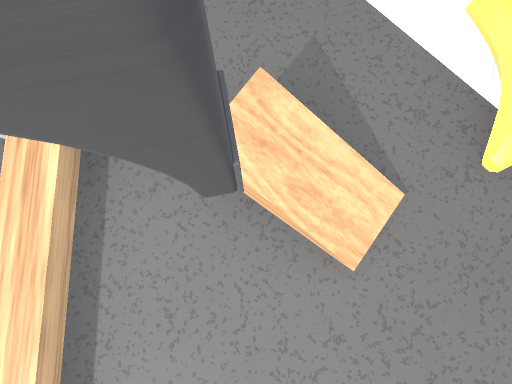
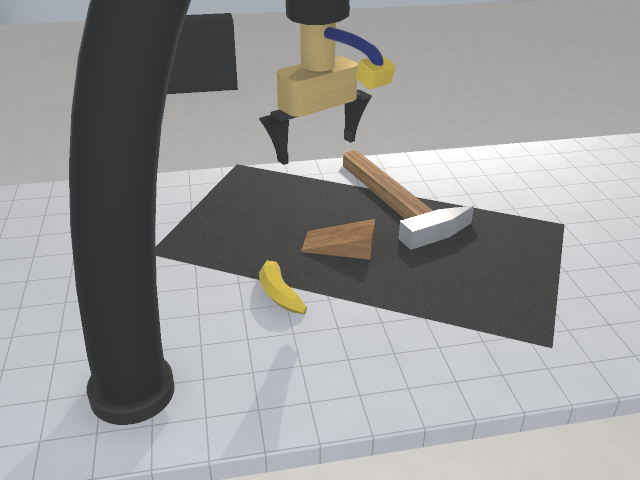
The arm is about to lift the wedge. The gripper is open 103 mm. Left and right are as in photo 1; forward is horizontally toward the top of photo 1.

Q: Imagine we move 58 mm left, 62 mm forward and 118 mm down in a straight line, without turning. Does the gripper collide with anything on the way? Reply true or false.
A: true
